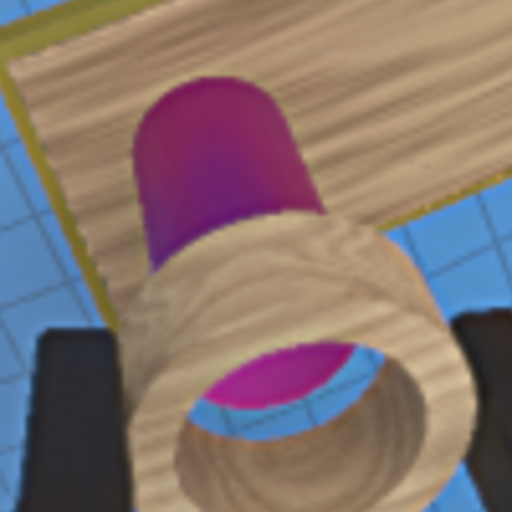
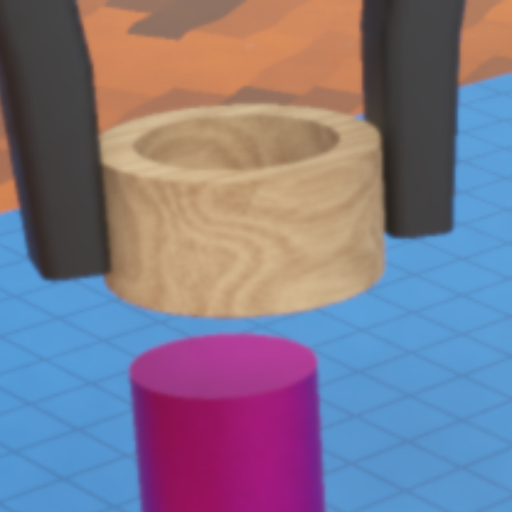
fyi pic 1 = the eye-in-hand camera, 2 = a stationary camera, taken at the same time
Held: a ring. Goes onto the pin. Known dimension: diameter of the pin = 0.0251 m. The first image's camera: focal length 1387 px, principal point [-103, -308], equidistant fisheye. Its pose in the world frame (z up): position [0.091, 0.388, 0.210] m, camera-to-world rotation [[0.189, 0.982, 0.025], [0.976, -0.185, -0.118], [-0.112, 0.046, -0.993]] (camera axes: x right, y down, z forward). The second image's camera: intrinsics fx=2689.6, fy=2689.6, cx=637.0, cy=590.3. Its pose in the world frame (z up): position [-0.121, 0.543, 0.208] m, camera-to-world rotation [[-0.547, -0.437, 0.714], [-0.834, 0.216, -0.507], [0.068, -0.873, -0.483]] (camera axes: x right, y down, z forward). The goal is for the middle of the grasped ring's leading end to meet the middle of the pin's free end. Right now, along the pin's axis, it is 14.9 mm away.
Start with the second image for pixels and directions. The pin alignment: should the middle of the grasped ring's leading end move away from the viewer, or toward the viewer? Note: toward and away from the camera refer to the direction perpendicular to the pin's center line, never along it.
Away
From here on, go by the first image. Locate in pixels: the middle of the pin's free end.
[265, 330]
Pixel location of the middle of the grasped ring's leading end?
[275, 350]
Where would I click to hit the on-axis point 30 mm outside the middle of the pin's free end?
[309, 482]
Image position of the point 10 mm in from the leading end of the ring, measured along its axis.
[290, 402]
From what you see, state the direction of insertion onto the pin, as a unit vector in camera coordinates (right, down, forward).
[0.07, -0.14, 0.99]
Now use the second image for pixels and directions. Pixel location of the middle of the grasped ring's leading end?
[245, 272]
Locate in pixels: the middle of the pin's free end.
[223, 364]
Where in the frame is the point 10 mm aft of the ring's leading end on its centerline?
[240, 198]
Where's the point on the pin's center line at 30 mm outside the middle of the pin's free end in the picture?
[208, 146]
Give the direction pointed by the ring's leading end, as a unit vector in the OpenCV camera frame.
[0.00, 0.91, 0.42]
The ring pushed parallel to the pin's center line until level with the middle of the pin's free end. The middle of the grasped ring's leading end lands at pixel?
[252, 380]
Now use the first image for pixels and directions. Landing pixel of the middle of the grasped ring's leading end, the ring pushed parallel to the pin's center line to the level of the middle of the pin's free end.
[254, 281]
